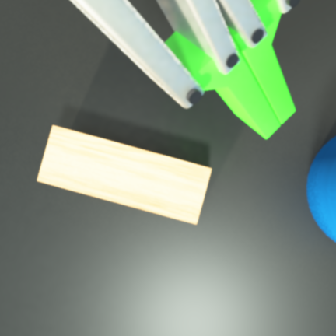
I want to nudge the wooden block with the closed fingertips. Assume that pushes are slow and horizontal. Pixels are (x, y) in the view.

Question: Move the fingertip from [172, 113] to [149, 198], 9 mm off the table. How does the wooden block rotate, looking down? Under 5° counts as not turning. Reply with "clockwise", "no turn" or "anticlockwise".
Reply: clockwise
